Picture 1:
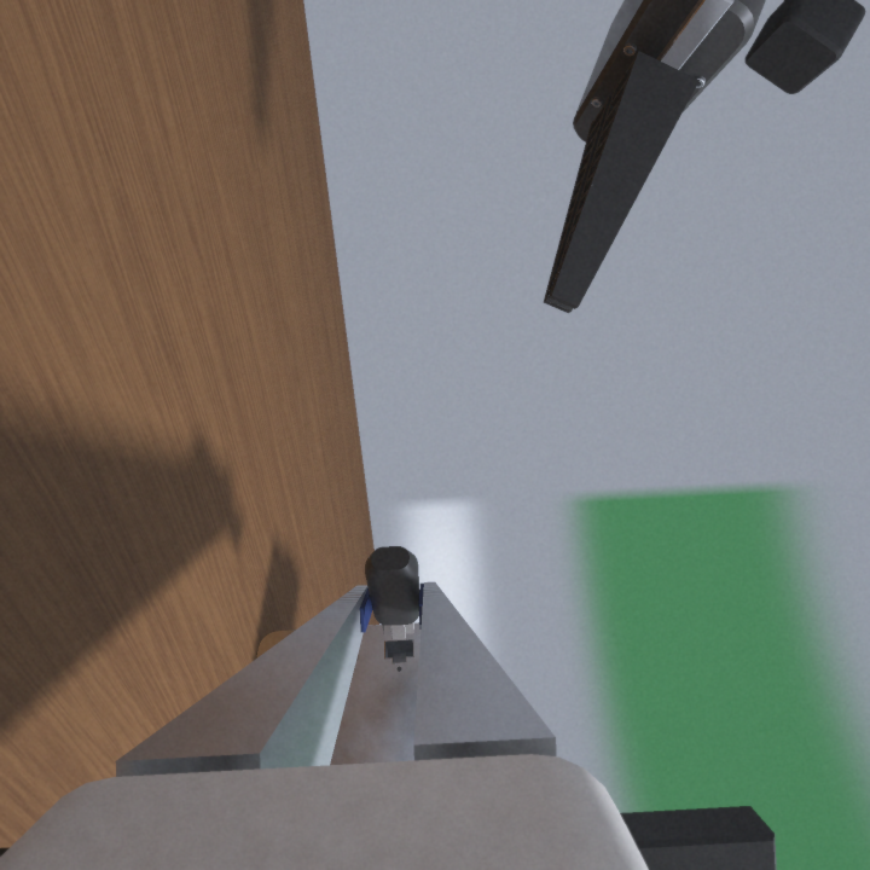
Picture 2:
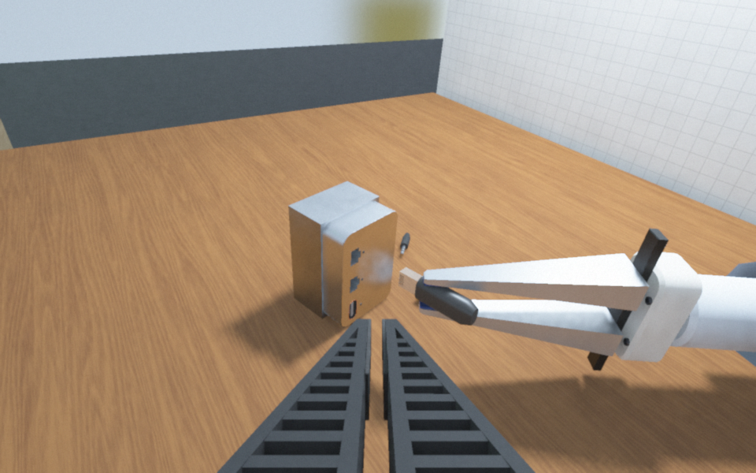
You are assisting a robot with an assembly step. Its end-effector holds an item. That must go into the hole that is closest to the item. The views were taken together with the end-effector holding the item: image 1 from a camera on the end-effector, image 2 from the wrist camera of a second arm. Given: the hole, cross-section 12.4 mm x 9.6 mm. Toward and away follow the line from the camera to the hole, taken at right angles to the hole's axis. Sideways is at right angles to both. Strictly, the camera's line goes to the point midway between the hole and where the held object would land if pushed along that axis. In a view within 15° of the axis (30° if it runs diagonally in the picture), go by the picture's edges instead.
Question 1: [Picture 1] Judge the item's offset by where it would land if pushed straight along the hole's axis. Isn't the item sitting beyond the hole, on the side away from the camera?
No
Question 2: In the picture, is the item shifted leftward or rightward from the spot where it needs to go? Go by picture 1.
It's shifted rightward.
